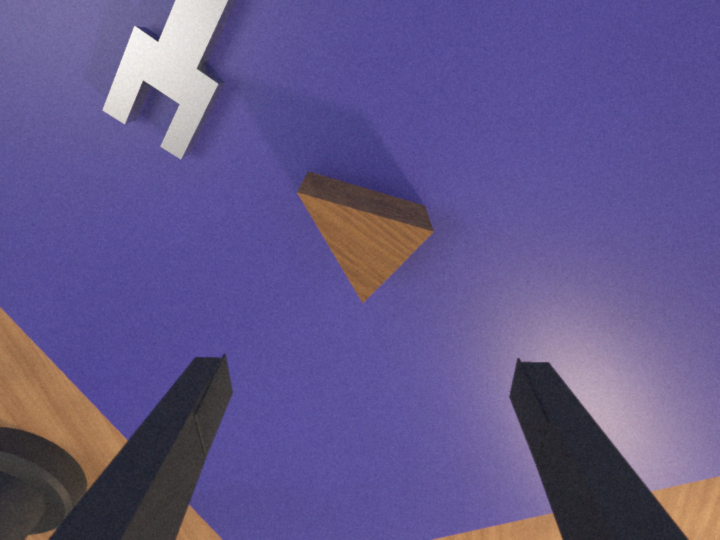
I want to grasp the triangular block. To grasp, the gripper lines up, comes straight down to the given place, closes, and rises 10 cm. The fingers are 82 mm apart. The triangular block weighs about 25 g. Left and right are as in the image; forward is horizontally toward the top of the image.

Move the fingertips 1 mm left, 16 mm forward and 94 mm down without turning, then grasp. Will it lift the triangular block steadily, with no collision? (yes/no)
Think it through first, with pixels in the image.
Open fingertips: [281, 211] and [456, 212]
Their height above the table: 8 mm
Way in: clear.
The fingers overlap it by 25 mm from their tips.
Width at the pads: 50 mm
Once gripped, the pads press on it about 10° from head-on.
Weight: about 25 g
Center of mass: [365, 230], 8 mm horizontally from the middle of where it's gripped
The pads can hold that.
Answer: yes

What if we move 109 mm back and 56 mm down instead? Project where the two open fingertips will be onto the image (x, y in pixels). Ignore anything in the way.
[290, 460] and [446, 464]

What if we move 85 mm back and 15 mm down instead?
[269, 506] and [467, 511]
